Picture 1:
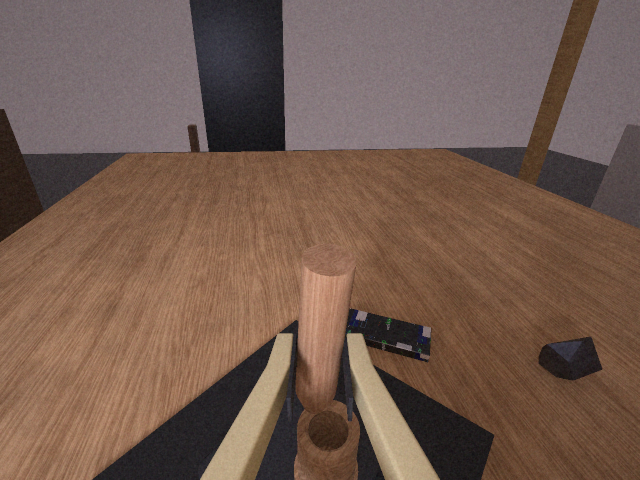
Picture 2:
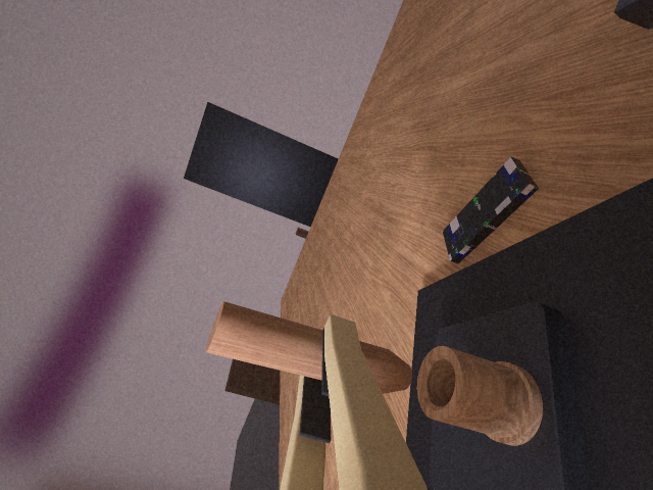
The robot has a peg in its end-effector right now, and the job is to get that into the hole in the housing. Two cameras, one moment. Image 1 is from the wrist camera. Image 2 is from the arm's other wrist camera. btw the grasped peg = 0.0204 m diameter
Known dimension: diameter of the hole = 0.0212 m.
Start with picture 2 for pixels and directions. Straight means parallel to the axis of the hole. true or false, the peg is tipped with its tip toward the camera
false
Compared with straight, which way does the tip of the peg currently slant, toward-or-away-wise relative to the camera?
Away from the camera
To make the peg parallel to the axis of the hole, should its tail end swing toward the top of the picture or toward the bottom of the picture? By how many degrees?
1 deg up
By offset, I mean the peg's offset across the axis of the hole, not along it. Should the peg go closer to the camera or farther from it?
Closer
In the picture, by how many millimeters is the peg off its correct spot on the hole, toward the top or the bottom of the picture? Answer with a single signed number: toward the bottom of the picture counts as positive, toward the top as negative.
+2.3 mm
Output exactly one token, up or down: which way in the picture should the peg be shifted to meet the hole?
up
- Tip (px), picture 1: [314, 402]
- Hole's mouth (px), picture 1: [328, 427]
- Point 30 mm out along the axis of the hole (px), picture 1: [331, 388]
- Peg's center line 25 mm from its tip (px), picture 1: [317, 372]
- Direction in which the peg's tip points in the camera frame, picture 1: [-0.07, 0.84, 0.53]
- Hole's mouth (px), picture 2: [437, 381]
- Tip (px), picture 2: [404, 376]
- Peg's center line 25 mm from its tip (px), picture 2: [359, 364]
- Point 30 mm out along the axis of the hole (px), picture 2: [380, 364]
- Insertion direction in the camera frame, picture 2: [0.92, 0.34, 0.21]
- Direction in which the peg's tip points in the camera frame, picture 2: [0.89, 0.34, 0.31]
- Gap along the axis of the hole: 11.9 mm
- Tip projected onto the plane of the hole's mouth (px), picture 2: [425, 382]
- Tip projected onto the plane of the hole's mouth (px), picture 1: [313, 416]
